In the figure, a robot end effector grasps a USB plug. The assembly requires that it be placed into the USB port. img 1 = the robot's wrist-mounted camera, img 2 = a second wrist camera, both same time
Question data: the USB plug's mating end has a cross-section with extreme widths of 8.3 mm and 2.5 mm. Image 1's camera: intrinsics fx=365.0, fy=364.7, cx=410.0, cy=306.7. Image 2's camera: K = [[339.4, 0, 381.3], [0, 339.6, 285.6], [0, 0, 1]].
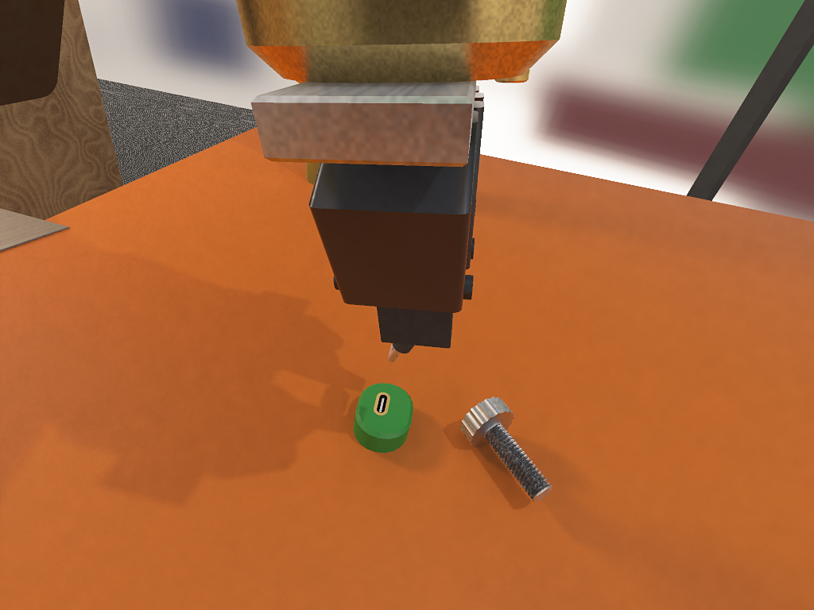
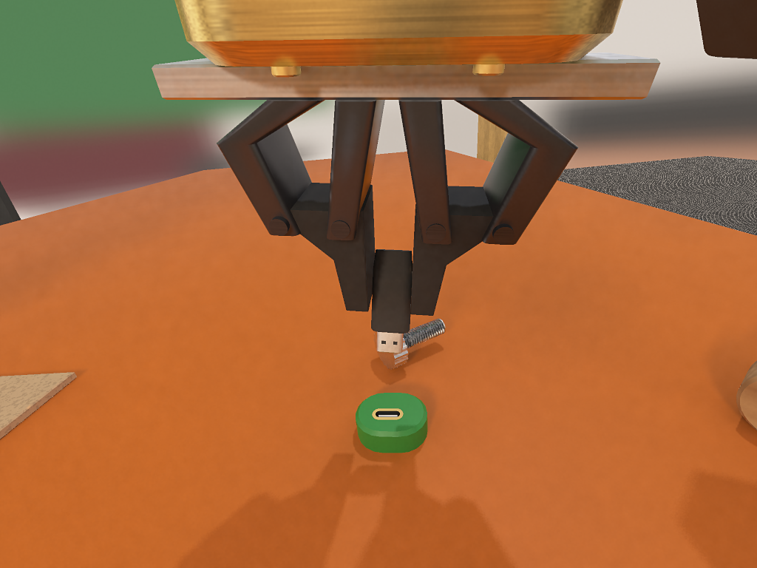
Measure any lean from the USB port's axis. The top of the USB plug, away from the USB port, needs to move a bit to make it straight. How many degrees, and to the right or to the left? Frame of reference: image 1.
17.1° to the left
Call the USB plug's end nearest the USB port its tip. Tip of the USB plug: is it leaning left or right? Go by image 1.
Left.
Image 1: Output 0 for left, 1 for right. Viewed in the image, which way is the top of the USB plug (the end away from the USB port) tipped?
1
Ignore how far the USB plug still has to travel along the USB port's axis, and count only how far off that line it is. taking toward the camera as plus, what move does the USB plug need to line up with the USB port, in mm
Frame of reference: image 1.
-2.5 mm
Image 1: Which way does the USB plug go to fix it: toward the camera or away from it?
Away from the camera, 2.5 mm.
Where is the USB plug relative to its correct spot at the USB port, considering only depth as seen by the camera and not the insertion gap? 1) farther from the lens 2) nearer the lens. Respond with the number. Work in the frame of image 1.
2
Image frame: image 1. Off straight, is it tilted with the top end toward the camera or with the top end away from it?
Top toward
